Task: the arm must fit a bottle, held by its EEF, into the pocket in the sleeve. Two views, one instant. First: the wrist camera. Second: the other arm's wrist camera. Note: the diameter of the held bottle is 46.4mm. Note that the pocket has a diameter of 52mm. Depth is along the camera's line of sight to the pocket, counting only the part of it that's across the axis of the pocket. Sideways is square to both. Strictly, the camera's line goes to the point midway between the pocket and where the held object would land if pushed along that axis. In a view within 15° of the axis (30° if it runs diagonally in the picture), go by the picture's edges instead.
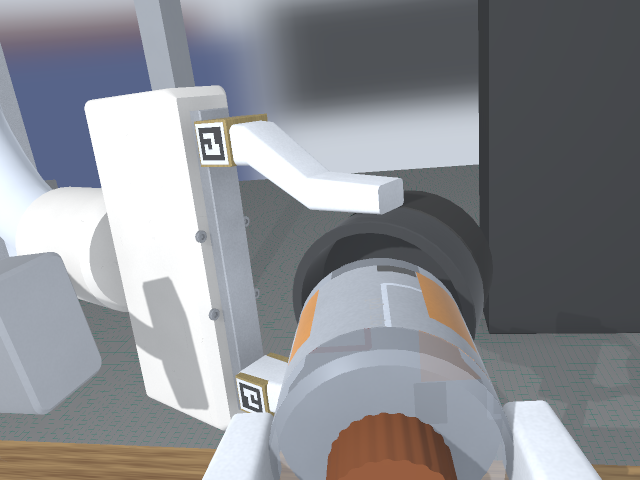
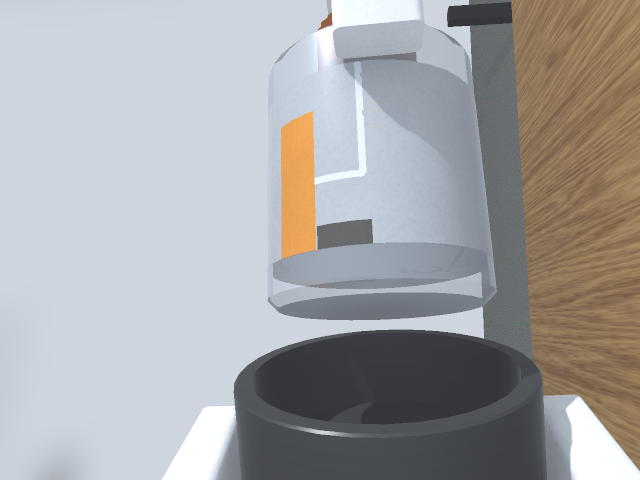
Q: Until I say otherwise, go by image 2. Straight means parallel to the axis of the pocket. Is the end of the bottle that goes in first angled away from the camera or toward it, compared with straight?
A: toward
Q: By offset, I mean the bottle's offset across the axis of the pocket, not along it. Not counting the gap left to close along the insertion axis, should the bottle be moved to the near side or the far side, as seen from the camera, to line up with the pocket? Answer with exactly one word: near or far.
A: near
